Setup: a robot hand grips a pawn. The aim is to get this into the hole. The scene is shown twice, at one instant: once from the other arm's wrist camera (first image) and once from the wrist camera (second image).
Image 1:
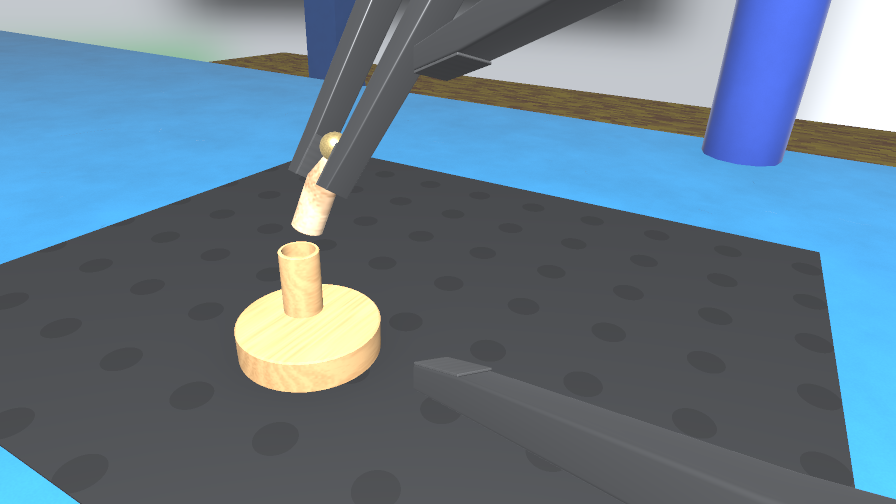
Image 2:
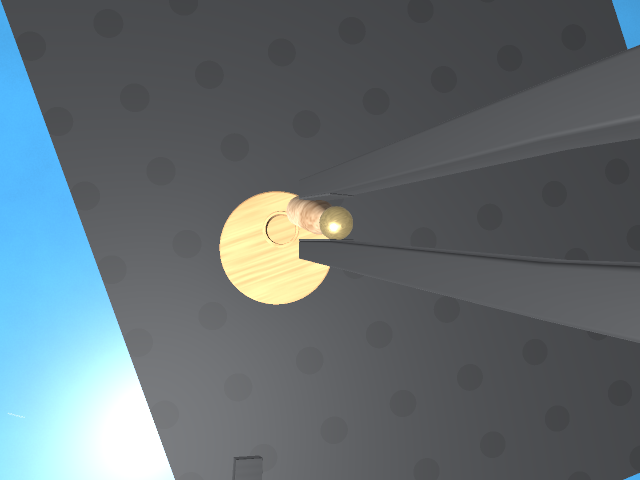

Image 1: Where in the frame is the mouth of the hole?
(298, 249)
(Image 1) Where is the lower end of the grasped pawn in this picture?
(306, 228)
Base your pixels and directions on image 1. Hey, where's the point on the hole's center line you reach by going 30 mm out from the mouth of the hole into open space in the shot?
(292, 178)
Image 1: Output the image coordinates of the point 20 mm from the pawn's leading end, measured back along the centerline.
(321, 185)
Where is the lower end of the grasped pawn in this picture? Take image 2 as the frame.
(300, 210)
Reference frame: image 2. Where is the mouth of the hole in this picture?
(280, 229)
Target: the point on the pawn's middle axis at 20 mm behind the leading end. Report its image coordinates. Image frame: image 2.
(317, 216)
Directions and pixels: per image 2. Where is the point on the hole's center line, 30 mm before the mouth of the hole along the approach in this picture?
(279, 226)
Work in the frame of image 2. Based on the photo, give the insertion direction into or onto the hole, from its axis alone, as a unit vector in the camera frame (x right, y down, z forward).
[-0.08, 0.00, 1.00]
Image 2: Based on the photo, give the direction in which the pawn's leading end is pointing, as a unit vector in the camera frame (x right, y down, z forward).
[-0.38, -0.19, 0.91]
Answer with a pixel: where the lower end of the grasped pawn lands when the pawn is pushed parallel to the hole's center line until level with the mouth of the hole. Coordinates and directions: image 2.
(300, 211)
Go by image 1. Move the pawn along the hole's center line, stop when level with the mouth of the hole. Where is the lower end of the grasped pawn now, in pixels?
(307, 237)
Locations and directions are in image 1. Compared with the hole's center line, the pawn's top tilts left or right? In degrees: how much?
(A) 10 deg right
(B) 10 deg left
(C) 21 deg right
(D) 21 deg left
C
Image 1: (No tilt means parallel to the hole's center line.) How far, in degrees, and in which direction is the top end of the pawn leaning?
21° to the right
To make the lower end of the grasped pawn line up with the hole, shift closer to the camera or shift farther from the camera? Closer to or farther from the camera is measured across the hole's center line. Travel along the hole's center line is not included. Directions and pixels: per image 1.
Closer
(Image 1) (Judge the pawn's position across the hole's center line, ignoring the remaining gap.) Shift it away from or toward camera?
Toward
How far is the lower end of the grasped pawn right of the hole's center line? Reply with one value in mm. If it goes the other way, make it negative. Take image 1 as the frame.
4.0
